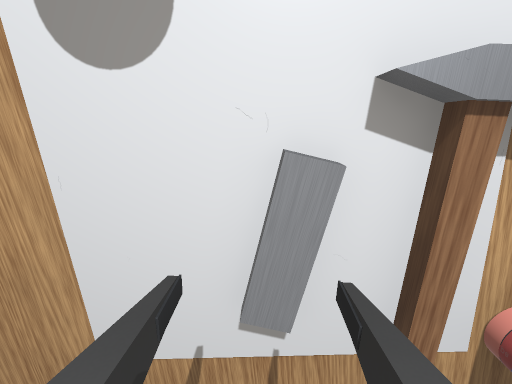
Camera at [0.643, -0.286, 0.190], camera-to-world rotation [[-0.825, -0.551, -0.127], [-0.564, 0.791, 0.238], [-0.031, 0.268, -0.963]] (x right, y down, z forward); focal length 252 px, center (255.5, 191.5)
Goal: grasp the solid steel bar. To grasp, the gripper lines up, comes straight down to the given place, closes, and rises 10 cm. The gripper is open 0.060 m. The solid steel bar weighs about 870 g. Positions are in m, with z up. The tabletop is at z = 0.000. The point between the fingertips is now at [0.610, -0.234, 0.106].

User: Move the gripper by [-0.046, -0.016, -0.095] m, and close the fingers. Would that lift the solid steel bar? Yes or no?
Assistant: No

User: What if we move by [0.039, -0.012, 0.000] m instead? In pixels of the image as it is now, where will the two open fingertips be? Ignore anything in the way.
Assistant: [104, 206] and [271, 211]

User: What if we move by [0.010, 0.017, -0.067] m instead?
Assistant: [187, 231] and [279, 234]

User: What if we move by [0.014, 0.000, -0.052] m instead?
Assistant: [189, 215] and [292, 219]

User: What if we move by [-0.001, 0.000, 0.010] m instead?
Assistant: [177, 302] and [347, 309]
